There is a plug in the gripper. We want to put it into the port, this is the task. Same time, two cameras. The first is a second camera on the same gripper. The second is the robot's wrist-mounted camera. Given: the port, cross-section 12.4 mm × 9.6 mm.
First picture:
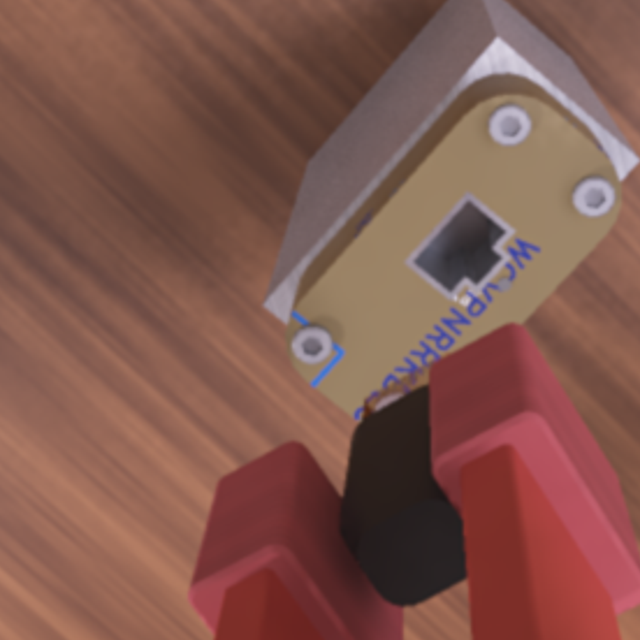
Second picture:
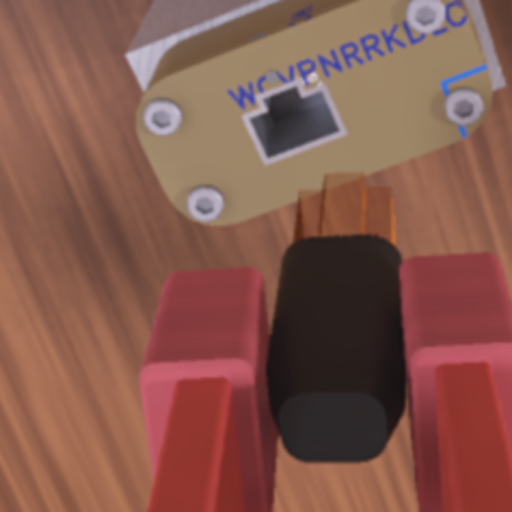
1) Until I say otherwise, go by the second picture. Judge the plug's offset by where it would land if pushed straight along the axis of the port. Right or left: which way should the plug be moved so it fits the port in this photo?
left

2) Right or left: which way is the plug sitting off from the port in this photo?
right

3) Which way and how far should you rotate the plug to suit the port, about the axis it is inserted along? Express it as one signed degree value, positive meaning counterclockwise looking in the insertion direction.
+18°

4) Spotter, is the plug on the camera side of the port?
Yes

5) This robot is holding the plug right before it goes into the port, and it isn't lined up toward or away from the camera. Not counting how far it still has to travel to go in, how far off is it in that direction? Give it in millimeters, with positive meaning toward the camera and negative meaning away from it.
+4 mm

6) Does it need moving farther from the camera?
Yes.

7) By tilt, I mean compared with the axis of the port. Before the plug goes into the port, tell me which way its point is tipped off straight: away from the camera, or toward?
Toward

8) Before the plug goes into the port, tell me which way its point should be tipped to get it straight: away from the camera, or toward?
Away
